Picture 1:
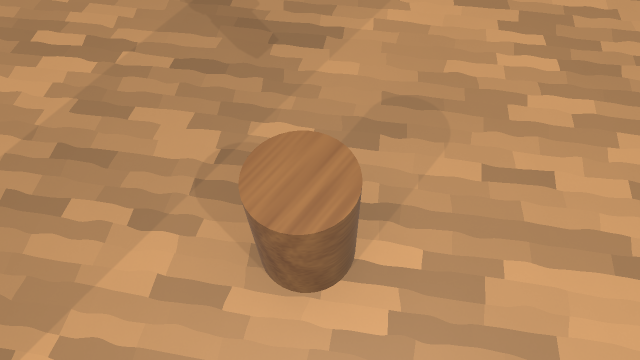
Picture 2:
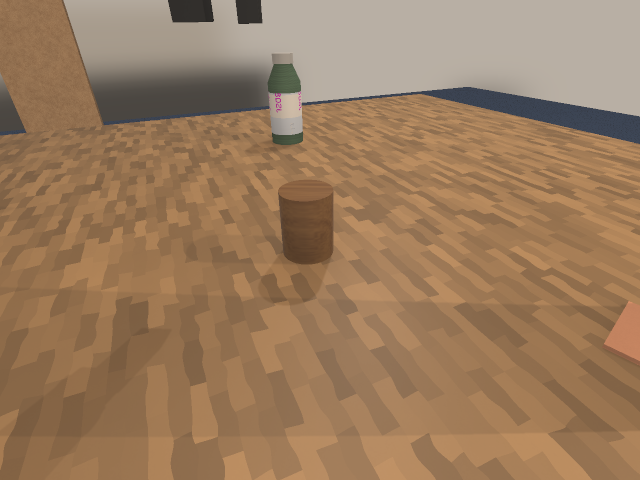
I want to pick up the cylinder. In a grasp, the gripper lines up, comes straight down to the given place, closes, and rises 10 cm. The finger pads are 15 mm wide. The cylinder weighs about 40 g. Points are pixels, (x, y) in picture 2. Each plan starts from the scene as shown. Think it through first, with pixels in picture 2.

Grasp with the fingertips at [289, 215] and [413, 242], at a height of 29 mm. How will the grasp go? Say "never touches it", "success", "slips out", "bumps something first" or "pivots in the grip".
Way in: a finger hits the cylinder at [281, 190].
Answer: bumps something first

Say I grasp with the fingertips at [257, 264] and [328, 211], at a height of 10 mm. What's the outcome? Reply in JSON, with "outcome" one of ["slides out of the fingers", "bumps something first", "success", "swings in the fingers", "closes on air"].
Way in: clear.
The fingers overlap it by 42 mm from their tips.
Width at the pads: 38 mm
Once gripped, the pads press on it about 10° from head-on.
Weight: about 40 g
Center of mass: [307, 221], 11 mm horizontally from the middle of where it's gripped
The pads can hold that.
Answer: {"outcome": "success"}
